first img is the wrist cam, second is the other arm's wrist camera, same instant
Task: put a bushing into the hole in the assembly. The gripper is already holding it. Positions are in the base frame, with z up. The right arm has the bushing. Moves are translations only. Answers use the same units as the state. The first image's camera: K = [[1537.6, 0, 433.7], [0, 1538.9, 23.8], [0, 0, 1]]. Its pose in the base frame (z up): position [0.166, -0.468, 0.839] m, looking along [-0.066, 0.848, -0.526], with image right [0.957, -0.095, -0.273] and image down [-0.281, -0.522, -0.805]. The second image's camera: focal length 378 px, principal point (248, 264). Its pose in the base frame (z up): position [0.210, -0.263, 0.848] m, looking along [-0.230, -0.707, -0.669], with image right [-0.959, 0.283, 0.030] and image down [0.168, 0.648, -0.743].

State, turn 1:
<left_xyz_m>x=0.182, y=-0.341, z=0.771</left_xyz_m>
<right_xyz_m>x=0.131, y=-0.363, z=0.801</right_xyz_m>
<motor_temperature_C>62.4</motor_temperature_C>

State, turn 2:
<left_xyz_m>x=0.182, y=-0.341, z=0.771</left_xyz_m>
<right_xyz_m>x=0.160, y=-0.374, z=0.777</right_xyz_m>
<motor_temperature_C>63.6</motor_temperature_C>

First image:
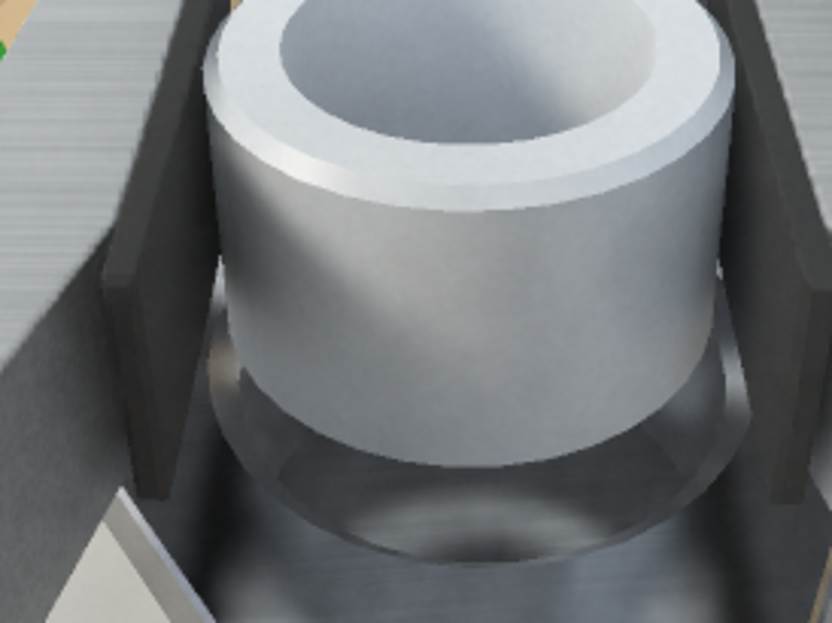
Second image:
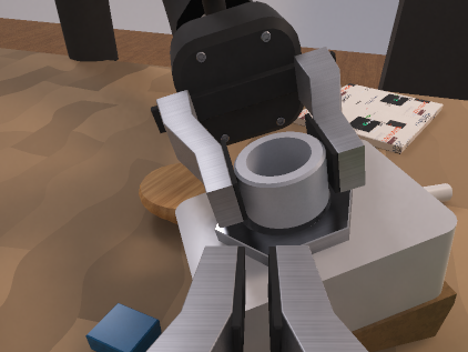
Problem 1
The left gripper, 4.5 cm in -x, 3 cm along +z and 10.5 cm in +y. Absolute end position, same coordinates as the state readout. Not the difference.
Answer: x=0.137, y=-0.236, z=0.801
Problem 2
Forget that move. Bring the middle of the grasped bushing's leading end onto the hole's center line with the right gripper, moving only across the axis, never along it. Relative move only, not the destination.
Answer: x=0.001, y=-0.002, z=0.000
